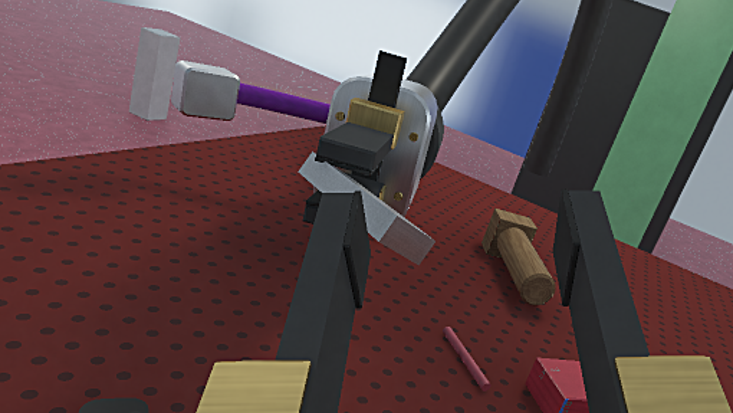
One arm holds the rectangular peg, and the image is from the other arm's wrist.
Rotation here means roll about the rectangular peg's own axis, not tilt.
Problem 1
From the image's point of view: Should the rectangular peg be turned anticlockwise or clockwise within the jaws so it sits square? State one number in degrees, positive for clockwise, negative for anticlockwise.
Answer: -26
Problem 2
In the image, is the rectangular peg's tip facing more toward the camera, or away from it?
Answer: toward
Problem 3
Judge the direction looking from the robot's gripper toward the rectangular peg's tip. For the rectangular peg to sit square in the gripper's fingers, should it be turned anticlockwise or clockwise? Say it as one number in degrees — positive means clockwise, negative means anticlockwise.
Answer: 26
